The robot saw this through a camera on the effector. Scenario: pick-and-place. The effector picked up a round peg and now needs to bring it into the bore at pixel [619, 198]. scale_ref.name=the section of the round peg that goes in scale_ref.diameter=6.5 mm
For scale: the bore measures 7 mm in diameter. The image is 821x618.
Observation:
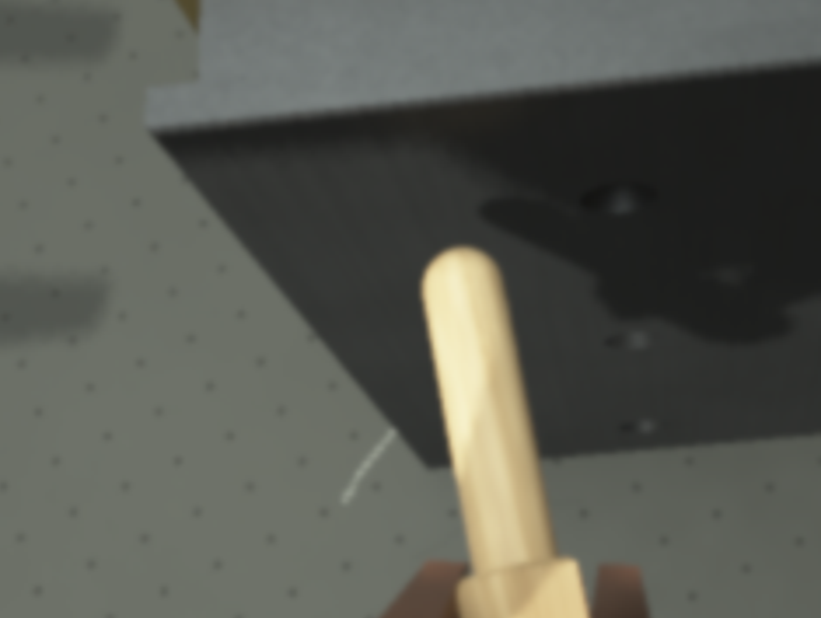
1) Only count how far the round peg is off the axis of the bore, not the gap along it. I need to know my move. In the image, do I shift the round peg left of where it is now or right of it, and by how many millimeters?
Right of it, 14.2 mm

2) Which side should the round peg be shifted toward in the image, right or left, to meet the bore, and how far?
Right, 14.2 mm

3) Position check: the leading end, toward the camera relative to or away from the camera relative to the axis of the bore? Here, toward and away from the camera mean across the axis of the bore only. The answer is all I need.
Toward

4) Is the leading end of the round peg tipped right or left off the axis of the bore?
Left

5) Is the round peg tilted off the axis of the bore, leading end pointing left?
Yes
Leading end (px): (456, 252)
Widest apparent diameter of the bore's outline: 78 px
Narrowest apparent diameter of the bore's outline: 29 px
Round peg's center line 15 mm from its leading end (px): (490, 426)
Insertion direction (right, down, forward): [-0.07, -0.93, 0.37]
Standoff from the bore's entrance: 6.9 mm
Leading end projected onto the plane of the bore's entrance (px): (452, 175)
